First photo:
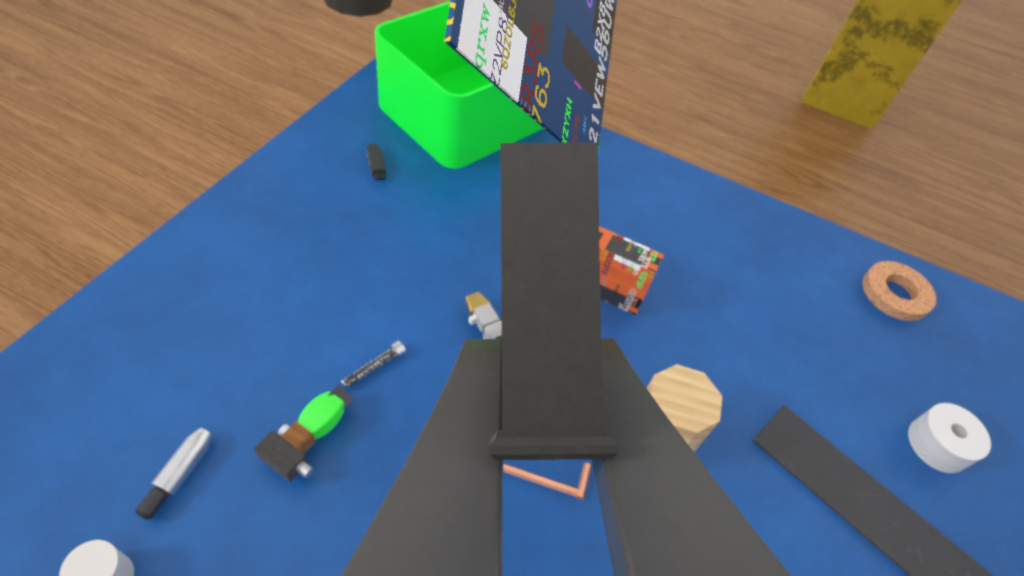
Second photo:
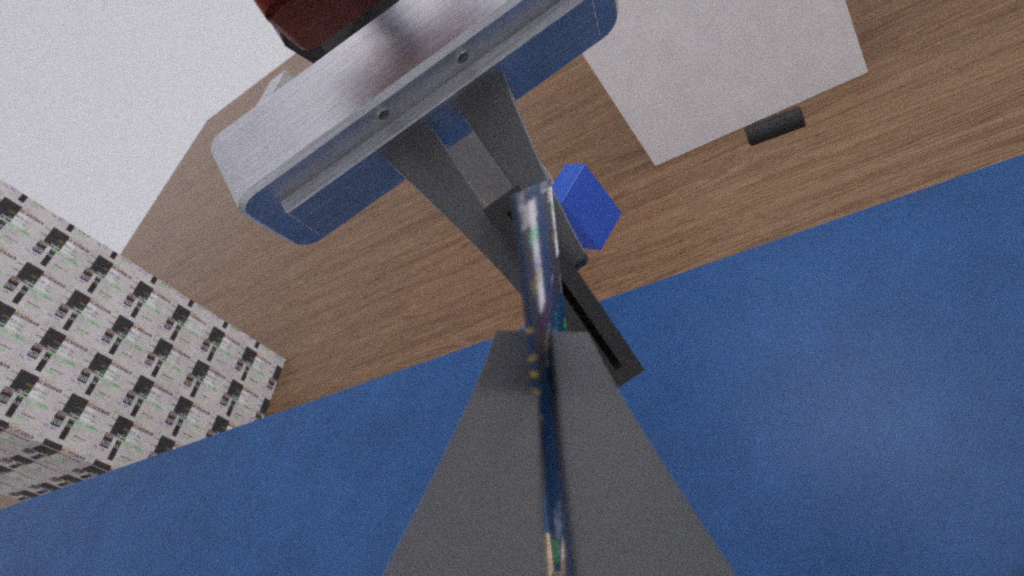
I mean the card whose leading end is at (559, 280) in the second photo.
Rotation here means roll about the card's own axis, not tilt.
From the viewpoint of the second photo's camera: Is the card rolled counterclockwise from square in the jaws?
Yes
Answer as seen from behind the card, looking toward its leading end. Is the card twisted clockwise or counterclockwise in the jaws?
Counterclockwise
